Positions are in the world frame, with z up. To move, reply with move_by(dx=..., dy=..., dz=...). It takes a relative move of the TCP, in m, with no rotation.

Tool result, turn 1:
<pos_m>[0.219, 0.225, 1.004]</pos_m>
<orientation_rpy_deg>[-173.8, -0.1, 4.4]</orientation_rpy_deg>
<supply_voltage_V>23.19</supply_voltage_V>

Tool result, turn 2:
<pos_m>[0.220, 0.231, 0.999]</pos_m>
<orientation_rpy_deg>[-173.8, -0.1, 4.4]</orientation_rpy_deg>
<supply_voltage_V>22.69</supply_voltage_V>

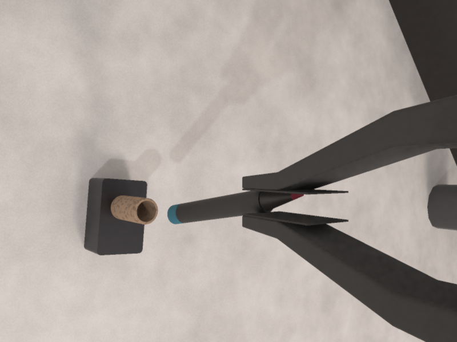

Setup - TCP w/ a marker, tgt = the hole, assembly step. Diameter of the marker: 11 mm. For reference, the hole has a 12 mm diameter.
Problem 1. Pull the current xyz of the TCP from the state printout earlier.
[0.220, 0.231, 0.999]
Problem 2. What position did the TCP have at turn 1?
[0.219, 0.225, 1.004]
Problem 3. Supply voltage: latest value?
22.69 V
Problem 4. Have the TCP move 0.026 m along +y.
move_by(dx=0.000, dy=0.026, dz=0.000)
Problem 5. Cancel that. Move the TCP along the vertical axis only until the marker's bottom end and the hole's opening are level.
move_by(dx=0.000, dy=0.000, dz=-0.007)
